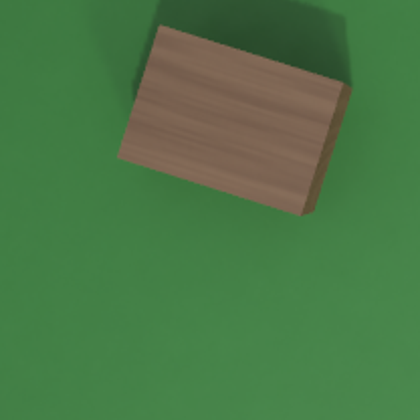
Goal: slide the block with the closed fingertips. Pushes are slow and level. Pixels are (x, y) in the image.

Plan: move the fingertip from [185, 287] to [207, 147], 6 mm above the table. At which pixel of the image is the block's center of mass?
[239, 121]

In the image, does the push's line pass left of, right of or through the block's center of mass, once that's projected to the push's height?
Left of it

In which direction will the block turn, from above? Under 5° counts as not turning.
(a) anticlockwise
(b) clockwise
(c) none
b
